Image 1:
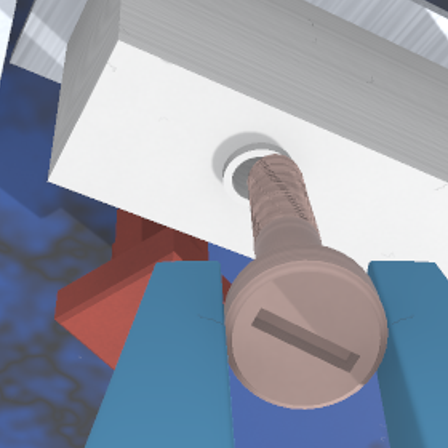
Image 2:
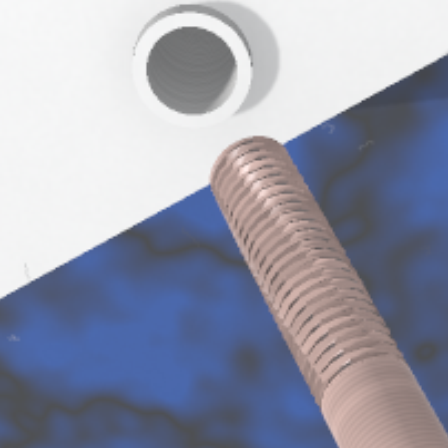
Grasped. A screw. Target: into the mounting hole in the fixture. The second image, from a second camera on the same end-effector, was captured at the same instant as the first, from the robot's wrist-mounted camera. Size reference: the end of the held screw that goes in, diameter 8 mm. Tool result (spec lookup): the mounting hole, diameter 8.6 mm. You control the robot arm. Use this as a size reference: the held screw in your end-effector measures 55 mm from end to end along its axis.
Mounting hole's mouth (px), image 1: (259,179)
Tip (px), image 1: (274,180)
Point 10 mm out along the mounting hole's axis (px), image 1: (264,219)
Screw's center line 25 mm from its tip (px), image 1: (285,235)
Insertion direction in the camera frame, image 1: [0.00, -0.69, 0.73]
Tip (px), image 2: (249,171)
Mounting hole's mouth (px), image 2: (191,71)
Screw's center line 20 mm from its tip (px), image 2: (325,315)
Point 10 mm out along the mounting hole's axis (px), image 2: (187,120)
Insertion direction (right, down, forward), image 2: [0.00, -0.69, 0.73]
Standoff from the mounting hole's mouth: 10.0 mm
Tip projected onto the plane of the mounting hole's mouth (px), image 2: (250,120)
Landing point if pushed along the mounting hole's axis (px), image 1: (269,140)
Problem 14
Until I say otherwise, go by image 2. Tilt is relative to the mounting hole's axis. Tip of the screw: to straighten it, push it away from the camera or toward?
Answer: Away
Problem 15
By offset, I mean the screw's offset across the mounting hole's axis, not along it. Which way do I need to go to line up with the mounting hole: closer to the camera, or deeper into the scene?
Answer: Closer to the camera.
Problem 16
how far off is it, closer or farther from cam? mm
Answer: farther, 4.4 mm
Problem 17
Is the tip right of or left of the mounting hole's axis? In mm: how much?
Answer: 5.9 mm right
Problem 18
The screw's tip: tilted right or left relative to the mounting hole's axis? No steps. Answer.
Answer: Left
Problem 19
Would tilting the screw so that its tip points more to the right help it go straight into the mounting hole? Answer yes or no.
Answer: yes
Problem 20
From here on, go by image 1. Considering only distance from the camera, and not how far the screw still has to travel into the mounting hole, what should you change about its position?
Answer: Move it farther from the camera
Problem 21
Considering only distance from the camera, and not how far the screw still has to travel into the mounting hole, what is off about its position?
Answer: It is too close to the camera
